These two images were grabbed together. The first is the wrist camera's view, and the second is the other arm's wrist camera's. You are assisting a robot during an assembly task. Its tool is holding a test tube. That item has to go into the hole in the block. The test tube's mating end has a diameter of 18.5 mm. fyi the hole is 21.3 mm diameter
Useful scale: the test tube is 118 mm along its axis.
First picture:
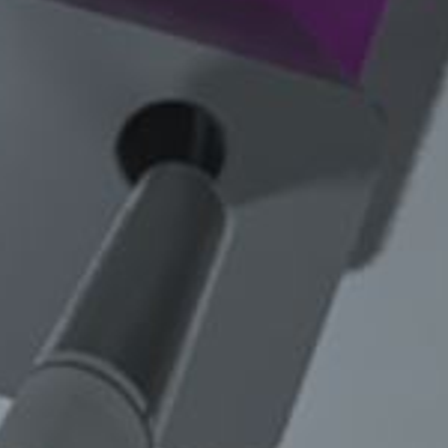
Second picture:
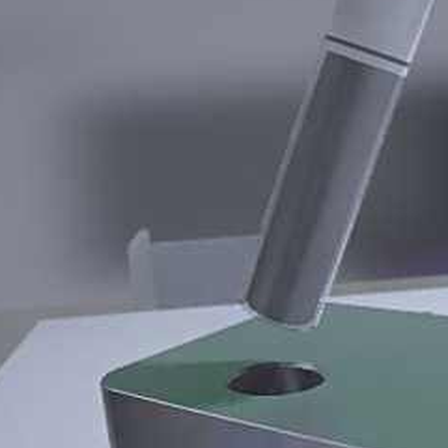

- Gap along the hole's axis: 13.5 mm
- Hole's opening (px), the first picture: (172, 153)
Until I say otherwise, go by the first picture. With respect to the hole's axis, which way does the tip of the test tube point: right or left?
Right
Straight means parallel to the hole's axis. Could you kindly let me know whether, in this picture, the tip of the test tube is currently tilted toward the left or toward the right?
The tip is tilted toward the right.
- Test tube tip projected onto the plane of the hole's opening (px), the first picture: (173, 173)
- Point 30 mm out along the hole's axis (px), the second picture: (266, 244)
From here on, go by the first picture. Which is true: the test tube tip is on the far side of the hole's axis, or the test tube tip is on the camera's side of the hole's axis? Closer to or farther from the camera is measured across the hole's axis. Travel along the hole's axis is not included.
Far side
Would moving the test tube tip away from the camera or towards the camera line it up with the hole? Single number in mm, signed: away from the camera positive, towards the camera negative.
-4.1
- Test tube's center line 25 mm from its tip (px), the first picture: (151, 280)
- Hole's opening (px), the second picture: (275, 377)
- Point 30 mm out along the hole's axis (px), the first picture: (199, 231)
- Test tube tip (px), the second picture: (277, 314)
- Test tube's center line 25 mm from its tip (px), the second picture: (312, 209)
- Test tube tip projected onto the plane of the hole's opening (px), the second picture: (281, 371)
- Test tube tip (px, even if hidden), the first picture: (184, 206)
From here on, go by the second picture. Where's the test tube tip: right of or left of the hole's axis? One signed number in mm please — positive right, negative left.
1.3
